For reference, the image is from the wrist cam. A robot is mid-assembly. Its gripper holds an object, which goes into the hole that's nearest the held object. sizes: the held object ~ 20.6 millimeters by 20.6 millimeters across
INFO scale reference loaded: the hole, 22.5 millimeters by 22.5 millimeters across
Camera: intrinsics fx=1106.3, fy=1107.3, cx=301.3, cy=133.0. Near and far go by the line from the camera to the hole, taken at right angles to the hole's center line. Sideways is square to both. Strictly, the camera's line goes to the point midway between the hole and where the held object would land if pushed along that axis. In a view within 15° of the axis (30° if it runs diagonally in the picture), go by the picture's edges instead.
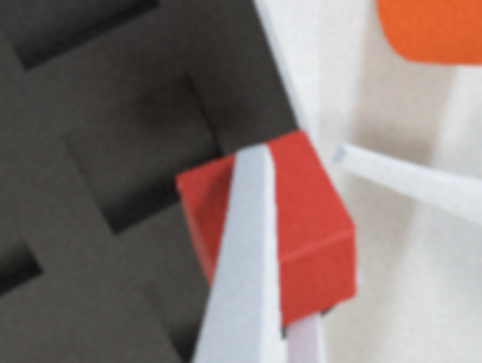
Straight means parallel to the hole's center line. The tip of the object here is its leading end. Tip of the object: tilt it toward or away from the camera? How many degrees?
Away, 18°

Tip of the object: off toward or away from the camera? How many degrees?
Toward, 18°

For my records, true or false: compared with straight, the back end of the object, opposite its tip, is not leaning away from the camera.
False

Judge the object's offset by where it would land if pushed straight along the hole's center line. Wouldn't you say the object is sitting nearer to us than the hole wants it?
No

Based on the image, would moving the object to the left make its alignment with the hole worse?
No

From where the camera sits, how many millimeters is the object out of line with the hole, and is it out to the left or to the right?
9.8 mm, to the right

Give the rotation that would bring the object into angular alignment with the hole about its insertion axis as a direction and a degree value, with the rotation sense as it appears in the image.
anticlockwise 5 deg
